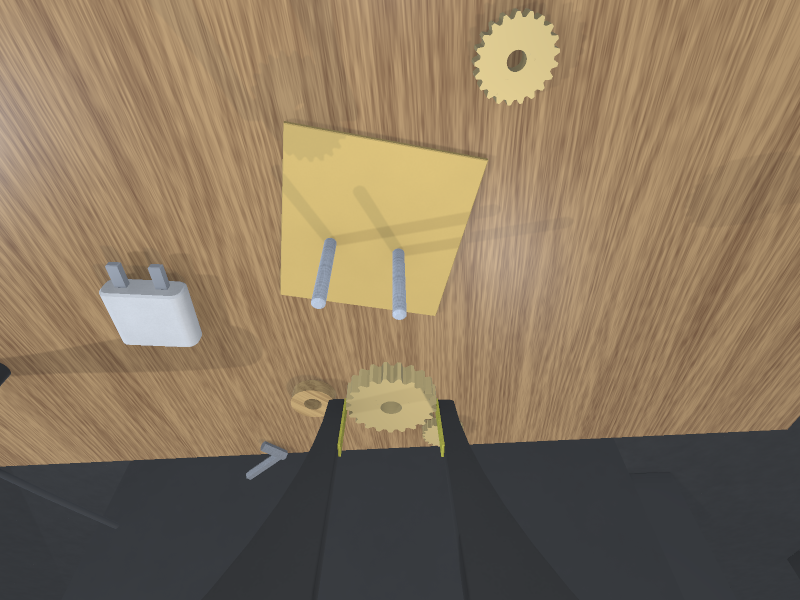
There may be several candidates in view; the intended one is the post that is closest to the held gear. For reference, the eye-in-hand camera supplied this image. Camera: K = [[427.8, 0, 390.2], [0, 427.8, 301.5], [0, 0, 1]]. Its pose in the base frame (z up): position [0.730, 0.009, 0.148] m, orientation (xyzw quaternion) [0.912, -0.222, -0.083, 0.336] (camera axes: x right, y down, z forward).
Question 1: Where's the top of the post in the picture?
(399, 316)

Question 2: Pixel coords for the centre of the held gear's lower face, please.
(391, 390)

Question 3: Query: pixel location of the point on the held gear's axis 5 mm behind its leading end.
(391, 402)

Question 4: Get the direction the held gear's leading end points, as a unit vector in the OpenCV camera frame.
[0.01, -0.67, 0.75]

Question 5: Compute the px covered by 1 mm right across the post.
2.3

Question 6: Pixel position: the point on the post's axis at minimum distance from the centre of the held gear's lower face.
(400, 391)

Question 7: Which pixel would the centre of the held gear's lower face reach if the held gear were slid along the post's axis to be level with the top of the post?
(391, 315)

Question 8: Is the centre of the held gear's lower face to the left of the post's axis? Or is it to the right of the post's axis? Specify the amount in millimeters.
3 mm left

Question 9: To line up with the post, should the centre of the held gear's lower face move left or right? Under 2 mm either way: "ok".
right

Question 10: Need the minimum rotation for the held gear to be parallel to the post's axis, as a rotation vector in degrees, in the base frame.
[-1, 1, 0]

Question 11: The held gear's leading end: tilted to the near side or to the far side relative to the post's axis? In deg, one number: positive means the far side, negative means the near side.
-1

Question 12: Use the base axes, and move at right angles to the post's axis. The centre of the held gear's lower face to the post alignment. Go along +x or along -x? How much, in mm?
3 mm +x

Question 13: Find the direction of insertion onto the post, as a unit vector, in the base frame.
[0.00, 0.00, -1.00]
